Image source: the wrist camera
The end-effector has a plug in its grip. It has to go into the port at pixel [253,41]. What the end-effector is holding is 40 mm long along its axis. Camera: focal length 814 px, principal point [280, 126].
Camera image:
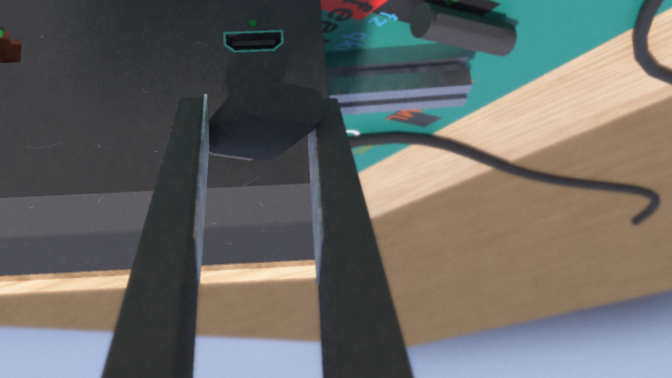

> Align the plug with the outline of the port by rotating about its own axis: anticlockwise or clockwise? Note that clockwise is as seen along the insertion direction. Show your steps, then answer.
Across its tip, its midline runs from [203, 144] to [259, 153]
Matched to the port, that would run from [202, 147] to [259, 150]
So it's rolled about 6° clockwise
Final answer: anticlockwise
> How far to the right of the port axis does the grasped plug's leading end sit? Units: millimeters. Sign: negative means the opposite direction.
-6.7
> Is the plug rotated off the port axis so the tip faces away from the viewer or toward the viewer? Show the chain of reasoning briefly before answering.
Tip at [231, 149]
30 mm back along its center line: [268, 115]
If it were straight, that would be at [226, 95]
The difference has a component of 19.1 px toward the viewer
At about 4.41 px/mm, that's 19.1 / 4.41 = 4.3 mm
Its rear end leans asin(4.3 / 30) = 8° that way, so its tip points away from the viewer
Final answer: away
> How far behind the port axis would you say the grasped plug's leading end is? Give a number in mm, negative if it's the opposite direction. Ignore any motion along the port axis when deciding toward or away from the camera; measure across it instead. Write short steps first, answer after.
Tip at [231, 149], port at [253, 41]
Gap along the axis ≈ 5.0 mm
Pushed straight in, it lands at [232, 156]
Its miss has a component of 114.1 px toward the viewer
Scale that way ≈ 3.57 px/mm
Offset = 114.1 / 3.57 = 32.0 mm
Final answer: -32.0
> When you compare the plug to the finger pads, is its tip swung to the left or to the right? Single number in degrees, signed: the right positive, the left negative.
-16
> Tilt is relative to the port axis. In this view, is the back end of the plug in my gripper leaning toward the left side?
No
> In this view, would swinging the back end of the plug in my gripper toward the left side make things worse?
No
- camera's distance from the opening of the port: 21.4 cm
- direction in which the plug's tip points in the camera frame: [-0.31, 0.26, 0.92]
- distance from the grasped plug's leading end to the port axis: 32.7 mm
